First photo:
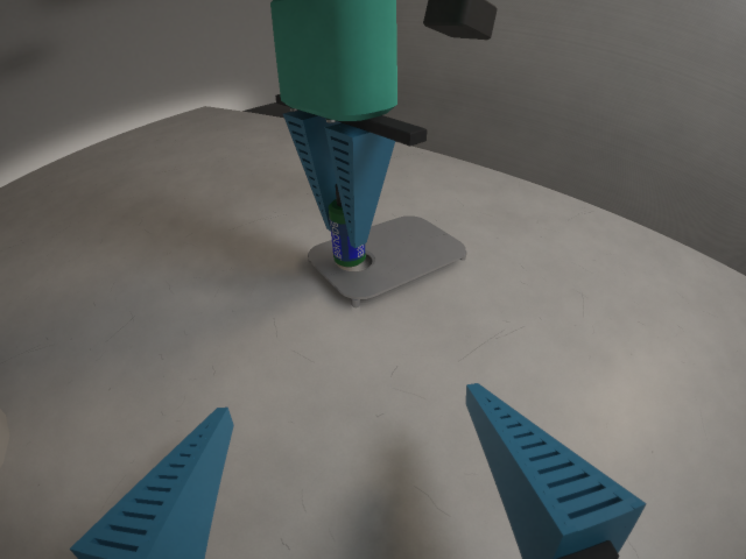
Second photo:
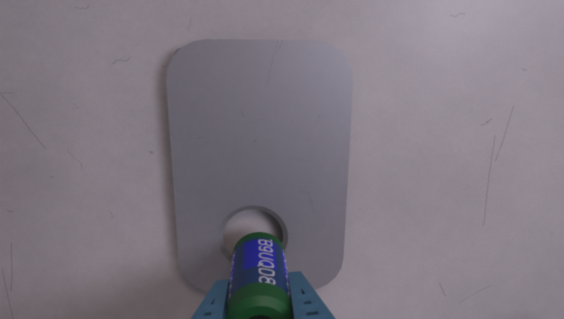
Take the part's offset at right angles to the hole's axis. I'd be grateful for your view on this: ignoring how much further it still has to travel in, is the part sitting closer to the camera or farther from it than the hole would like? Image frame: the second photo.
farther
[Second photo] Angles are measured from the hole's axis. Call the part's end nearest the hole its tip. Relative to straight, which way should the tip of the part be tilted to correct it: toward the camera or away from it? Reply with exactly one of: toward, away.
away
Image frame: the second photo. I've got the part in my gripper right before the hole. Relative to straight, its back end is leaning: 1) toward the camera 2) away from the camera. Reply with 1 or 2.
2
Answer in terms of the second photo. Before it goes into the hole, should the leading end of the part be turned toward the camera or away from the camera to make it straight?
away
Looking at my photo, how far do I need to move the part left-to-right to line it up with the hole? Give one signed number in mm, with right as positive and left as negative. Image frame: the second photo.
-3 mm
